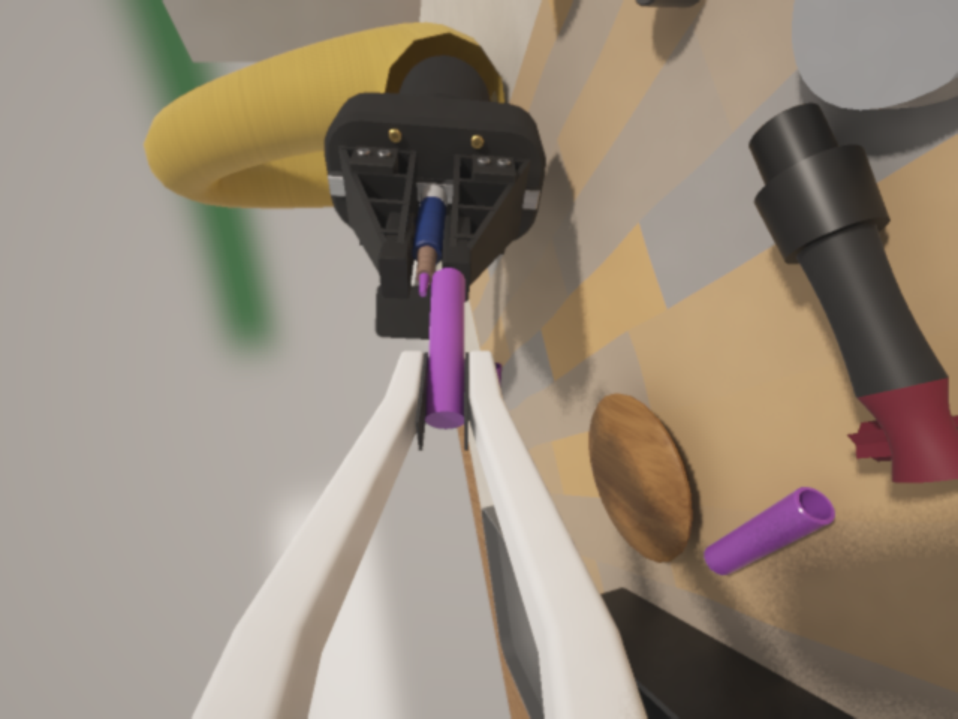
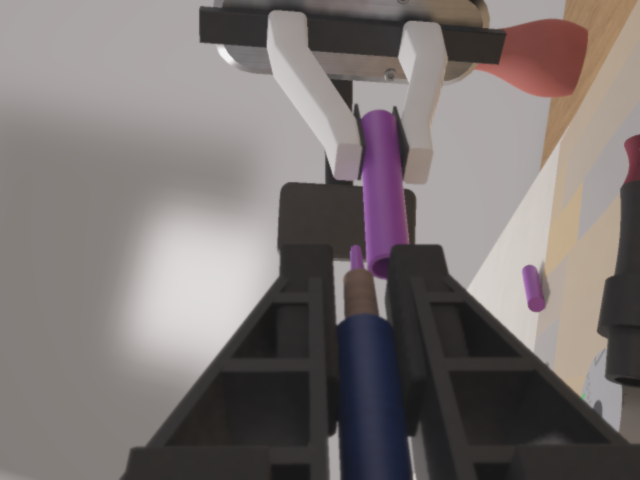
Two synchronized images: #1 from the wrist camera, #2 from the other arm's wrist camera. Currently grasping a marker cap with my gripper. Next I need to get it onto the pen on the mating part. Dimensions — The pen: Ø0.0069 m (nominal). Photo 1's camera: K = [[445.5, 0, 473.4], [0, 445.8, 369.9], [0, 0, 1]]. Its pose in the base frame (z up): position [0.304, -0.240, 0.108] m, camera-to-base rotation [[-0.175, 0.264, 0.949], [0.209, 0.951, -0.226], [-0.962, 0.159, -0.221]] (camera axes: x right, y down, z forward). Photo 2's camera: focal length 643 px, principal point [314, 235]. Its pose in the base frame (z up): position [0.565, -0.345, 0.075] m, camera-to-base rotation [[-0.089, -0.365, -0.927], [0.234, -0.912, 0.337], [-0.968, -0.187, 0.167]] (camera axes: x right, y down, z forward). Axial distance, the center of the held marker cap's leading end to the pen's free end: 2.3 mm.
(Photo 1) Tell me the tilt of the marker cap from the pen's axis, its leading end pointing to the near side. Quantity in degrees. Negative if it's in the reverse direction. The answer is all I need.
9
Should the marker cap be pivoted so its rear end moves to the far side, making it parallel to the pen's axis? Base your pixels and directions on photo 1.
No
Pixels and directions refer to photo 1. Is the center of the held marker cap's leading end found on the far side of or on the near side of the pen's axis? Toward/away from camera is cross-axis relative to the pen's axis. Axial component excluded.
Near side
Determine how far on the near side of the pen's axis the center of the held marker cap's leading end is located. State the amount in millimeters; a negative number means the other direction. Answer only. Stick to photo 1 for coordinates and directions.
8.3
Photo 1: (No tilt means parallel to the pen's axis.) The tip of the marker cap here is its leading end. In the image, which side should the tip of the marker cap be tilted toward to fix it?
Right
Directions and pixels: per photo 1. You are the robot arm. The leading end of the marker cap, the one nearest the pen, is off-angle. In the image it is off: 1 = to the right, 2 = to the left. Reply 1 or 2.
2
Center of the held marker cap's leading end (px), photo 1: [448, 279]
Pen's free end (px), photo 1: [422, 294]
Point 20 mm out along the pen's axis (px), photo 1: [417, 336]
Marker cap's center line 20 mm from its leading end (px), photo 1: [447, 330]
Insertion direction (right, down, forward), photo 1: [-0.01, -0.73, 0.68]
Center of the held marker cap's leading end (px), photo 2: [389, 267]
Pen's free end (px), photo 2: [355, 248]
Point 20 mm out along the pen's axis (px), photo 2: [350, 191]
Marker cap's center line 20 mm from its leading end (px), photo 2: [384, 201]
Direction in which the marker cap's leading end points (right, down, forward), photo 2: [-0.01, 0.77, -0.63]
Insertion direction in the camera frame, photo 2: [0.01, 0.66, -0.75]
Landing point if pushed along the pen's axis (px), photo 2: [390, 275]
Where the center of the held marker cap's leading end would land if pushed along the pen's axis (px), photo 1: [448, 275]
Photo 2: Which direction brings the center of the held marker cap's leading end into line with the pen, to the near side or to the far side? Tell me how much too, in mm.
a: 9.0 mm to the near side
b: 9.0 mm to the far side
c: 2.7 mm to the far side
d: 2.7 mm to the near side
a
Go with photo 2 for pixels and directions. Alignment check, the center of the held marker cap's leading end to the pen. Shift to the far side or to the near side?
Near side
